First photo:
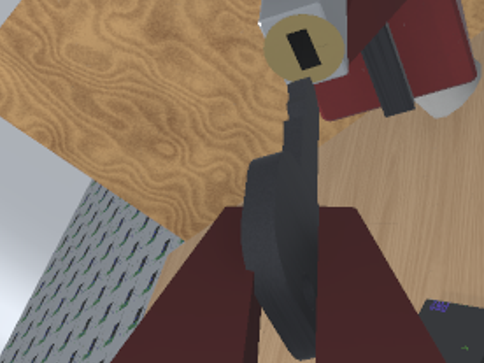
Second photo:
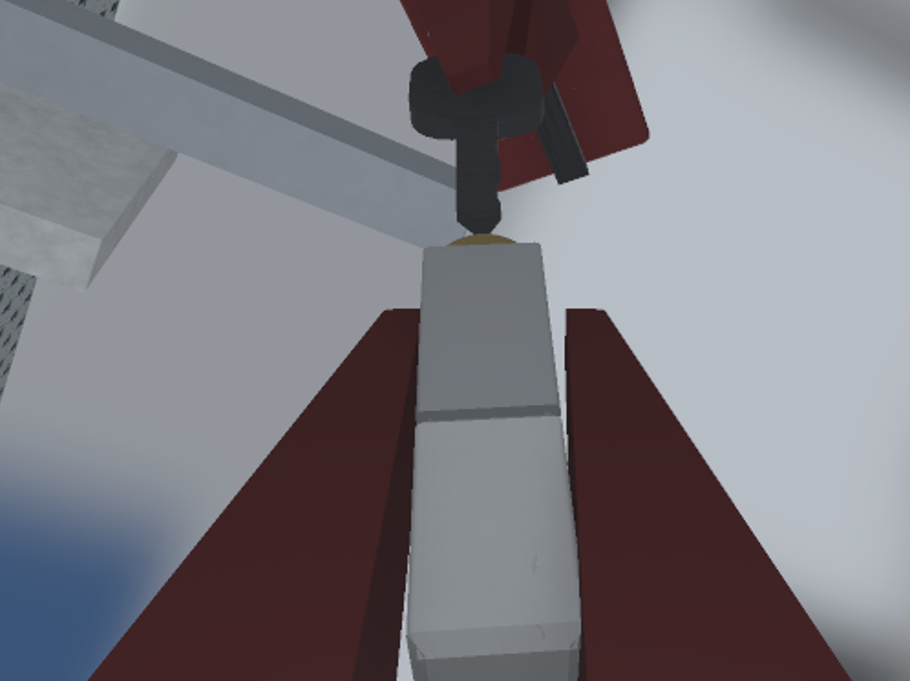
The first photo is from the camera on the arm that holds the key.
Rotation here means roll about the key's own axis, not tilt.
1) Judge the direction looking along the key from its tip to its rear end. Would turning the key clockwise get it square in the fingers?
No
